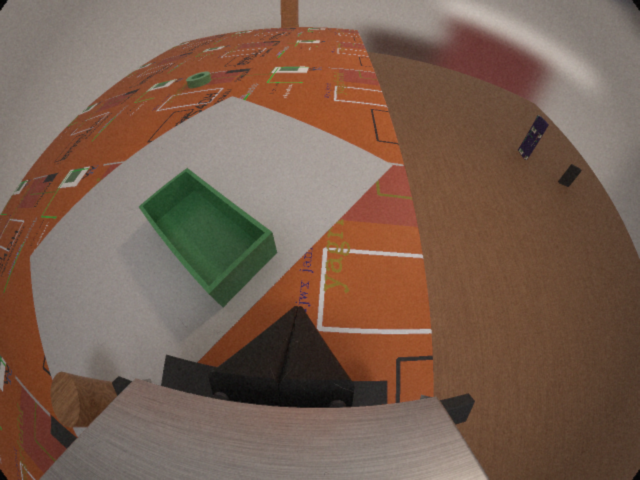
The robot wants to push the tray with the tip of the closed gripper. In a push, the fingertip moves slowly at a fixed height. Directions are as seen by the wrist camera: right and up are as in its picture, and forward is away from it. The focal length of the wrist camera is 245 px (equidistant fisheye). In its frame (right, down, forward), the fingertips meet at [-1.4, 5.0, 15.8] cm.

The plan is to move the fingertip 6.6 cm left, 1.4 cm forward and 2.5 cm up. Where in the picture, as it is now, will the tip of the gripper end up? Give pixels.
[214, 272]

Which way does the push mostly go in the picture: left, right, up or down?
left

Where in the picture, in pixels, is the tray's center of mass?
[201, 230]

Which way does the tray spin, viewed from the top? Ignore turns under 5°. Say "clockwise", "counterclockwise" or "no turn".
clockwise
